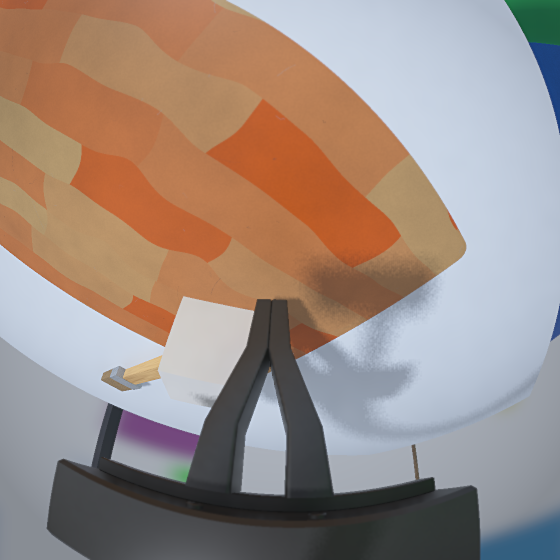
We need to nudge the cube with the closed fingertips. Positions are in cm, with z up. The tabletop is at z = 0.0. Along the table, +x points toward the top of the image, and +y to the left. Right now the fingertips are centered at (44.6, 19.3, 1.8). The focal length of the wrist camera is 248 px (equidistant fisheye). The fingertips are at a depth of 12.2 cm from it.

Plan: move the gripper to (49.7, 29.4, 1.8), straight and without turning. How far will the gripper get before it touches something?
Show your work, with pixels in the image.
Path of the gripper's tip: (272, 312) to (66, 233)
Height above the table: 1.8 cm to 1.8 cm
Nothing is in the way.
Answer: All the way

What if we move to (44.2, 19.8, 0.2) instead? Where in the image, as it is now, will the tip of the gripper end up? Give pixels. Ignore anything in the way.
(264, 294)

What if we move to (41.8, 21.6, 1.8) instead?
(233, 340)

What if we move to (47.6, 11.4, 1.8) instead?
(440, 273)

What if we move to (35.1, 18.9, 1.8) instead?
(279, 385)
